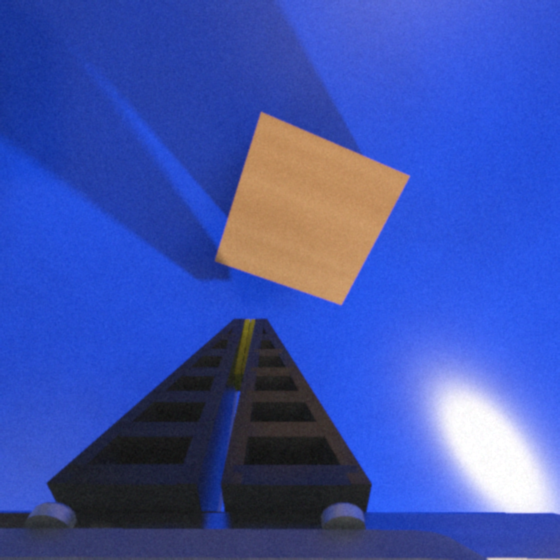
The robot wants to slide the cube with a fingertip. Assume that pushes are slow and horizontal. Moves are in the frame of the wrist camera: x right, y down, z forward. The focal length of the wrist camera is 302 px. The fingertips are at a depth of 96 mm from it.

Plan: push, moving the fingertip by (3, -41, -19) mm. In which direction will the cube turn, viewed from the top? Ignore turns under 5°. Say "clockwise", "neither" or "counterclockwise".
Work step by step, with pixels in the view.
The push goes from (250, 326) to (255, 179).
In the view, it goes mostly up.
The center of mass is at (302, 206). Projected to the push's height, it's at (300, 202).
The push's line passes left of the center of mass.
Pushing up, left of the center of mass, turns it clockwise.
Answer: clockwise

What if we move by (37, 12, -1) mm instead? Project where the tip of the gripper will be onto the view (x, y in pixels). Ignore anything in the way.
(367, 365)
